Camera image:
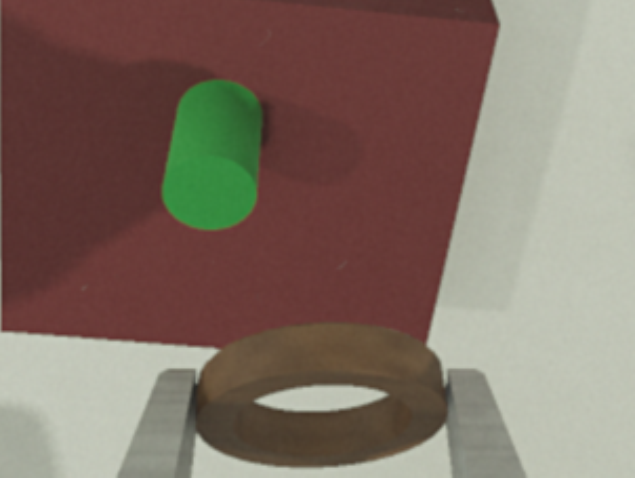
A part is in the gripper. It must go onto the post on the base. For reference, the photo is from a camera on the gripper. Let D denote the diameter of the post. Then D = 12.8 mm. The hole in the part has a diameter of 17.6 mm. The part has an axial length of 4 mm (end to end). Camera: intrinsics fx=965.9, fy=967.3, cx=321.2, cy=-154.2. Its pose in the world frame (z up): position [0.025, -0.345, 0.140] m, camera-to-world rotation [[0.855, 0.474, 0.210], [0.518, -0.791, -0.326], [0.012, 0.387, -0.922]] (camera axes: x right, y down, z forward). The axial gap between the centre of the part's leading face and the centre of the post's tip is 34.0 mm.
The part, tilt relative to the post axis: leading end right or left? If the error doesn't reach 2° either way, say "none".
left

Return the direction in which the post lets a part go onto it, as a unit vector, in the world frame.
[0.00, 0.00, -1.00]

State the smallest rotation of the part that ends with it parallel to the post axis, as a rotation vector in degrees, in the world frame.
[-14, -10, 0]

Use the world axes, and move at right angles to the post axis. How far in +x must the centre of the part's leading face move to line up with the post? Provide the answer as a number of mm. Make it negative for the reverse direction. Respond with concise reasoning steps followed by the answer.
Move right ≈ -14.2 mm, along [0.89, 0.45, 0.00]
Move away from the camera ≈ 8.5 mm, along [0.45, -0.89, 0.00]
x: -14.2 × 0.89 + 8.5 × 0.45 = -8.8 mm
Answer: -8.8

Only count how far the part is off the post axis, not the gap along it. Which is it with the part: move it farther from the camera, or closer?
Move it farther from the camera, 8.5 mm.

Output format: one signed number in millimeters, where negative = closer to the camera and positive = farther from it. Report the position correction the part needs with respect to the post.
8.5

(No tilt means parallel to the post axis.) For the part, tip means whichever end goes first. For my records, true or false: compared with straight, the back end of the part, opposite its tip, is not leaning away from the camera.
False

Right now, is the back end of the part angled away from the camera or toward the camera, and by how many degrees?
Away from the camera, 17 degrees

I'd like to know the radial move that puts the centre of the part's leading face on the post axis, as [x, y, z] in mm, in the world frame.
[-8.8, -14.0, 0.0]

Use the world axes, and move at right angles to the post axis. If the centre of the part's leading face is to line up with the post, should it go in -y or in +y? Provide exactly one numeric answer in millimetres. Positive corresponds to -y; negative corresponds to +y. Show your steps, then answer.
Move right ≈ -14.2 mm, along [0.89, 0.45, 0.00]
Move away from the camera ≈ 8.5 mm, along [0.45, -0.89, 0.00]
y: -14.2 × 0.45 + 8.5 × -0.89 = -14.0 mm
Answer: +14.0
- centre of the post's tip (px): [209, 193]
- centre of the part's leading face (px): [320, 376]
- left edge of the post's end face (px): [162, 191]
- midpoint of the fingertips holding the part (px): [321, 390]
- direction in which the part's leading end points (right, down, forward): [-0.04, -0.64, 0.77]
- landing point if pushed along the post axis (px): [317, 148]
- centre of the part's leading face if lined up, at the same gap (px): [178, 428]
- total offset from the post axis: 16.6 mm
